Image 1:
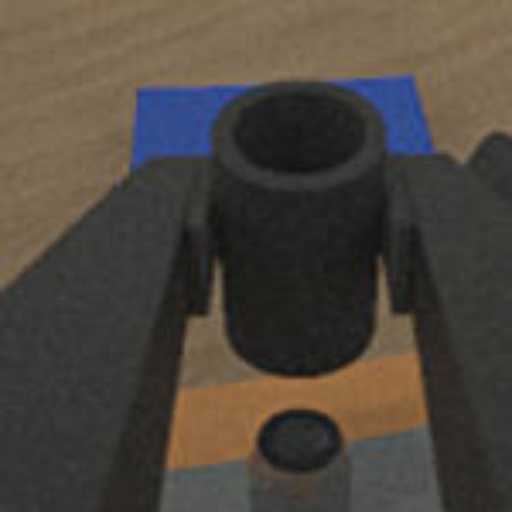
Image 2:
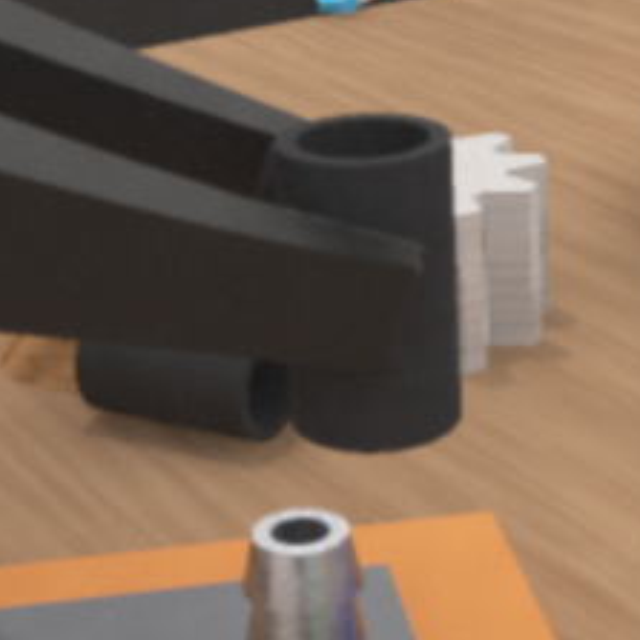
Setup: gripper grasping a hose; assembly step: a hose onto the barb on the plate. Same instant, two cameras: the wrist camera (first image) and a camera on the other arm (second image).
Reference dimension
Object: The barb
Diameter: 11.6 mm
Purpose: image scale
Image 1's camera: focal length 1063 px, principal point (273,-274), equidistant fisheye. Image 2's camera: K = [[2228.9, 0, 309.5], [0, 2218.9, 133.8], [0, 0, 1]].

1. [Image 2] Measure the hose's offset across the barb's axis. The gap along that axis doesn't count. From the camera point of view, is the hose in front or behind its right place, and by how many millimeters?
In front, 0.7 mm
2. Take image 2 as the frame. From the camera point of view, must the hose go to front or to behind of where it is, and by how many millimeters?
To behind, 0.7 mm
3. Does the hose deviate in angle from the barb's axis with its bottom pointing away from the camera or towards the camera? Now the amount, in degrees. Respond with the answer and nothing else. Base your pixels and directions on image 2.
0 deg
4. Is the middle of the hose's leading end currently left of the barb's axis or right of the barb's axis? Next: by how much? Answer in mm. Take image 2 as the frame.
right, 7.6 mm
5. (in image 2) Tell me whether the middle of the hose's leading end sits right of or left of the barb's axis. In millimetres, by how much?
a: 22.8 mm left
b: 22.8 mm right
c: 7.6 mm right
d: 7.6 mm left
c
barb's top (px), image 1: (299,440)
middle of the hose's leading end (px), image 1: (300,323)
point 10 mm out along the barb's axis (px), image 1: (299,387)
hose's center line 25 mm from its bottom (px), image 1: (298,147)
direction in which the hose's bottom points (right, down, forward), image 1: [0.02, 0.95, 0.31]
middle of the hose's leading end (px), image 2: (376,418)
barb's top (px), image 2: (300,531)
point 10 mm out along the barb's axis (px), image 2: (294,433)
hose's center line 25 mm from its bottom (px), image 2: (363,158)
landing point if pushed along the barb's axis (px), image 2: (381,530)
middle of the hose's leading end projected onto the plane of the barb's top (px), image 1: (300,385)
